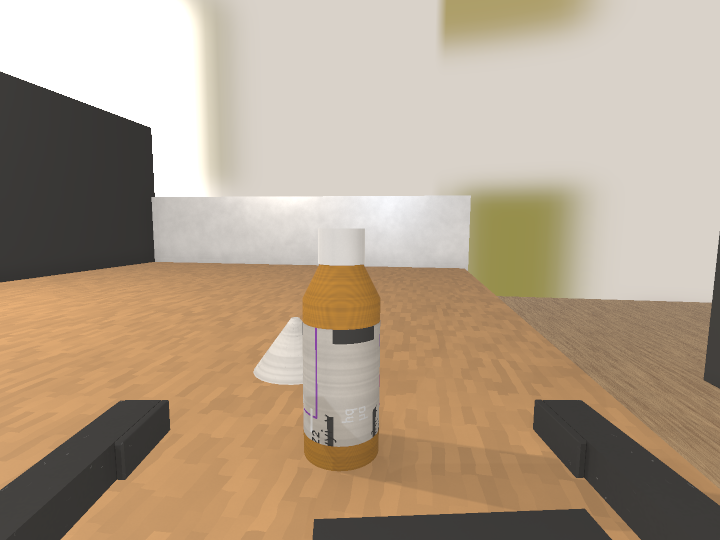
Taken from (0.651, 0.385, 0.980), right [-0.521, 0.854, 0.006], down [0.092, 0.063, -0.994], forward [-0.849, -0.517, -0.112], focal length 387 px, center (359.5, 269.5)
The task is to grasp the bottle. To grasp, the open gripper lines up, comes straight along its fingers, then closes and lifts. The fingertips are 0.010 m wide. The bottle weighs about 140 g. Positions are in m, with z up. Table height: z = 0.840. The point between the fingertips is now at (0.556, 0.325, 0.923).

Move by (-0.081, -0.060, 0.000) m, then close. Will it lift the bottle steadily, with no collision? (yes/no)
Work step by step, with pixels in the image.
Open fingertips: (242, 327) and (437, 328)
Their height above the table: 0.083 m
Way in: clear.
The fingers overlap it by 0.005 m from their tips.
They only catch its edge, so the first finger pushes it aside.
Answer: no
